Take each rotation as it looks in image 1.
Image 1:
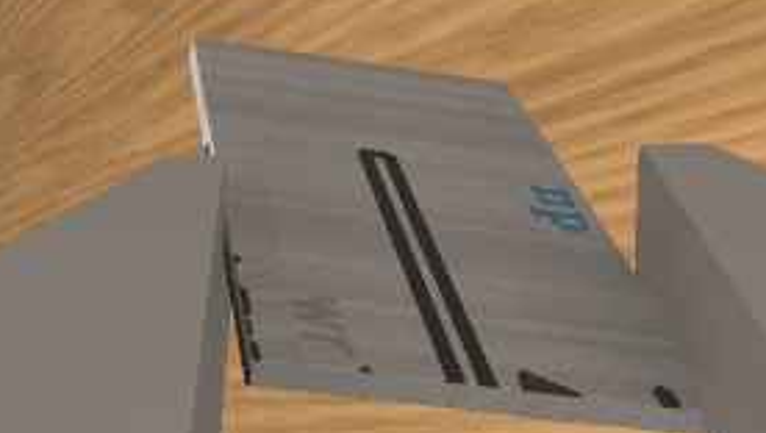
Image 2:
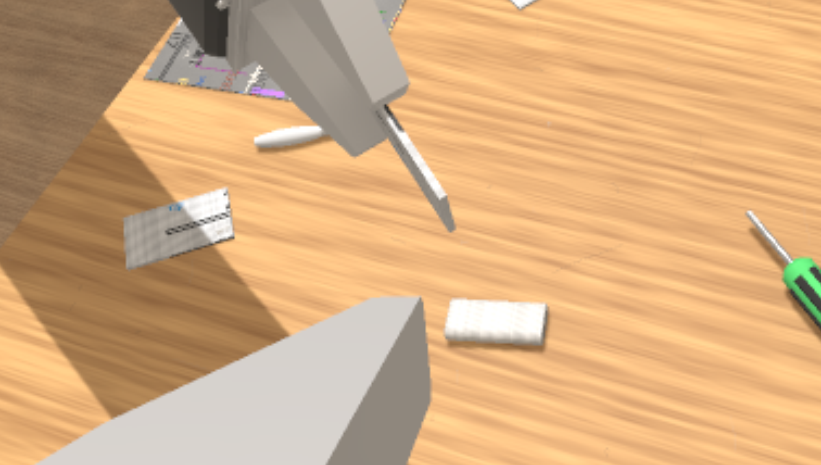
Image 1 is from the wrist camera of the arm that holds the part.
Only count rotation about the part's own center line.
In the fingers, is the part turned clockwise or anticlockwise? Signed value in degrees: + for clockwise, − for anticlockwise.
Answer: +14
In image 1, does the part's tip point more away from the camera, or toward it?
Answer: away
